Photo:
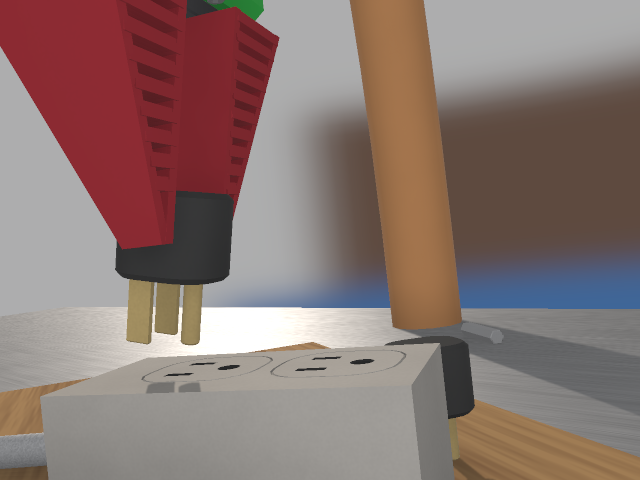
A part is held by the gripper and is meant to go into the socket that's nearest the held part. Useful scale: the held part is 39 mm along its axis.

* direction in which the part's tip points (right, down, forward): [-0.07, 1.00, 0.06]
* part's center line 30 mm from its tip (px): (176, 224)
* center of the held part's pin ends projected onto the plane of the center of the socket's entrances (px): (173, 373)
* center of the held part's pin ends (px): (169, 340)
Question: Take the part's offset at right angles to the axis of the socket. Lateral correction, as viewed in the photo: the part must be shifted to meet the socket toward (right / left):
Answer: Right
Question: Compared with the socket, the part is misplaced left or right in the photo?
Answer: Left
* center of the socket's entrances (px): (208, 368)
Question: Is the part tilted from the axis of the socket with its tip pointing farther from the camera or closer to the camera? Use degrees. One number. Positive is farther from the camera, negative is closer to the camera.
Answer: +5.8
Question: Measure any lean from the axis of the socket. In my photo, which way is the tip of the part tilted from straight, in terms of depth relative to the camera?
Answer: Away from the camera
